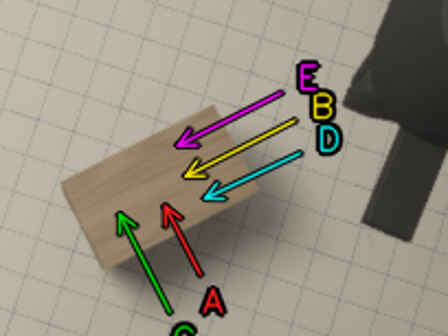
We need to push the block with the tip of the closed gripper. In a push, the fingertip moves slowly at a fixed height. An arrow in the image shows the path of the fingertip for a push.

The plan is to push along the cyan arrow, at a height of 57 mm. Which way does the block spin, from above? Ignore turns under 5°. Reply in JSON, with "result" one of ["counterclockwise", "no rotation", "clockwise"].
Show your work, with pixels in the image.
The push goes from (300, 153) to (205, 198).
In the image, it goes mostly left.
The center of mass is at (154, 191). Projected to the push's height, it's at (158, 187).
The push's line passes below the center of mass.
Pushing left, below the center of mass, turns it clockwise.
Answer: {"result": "clockwise"}
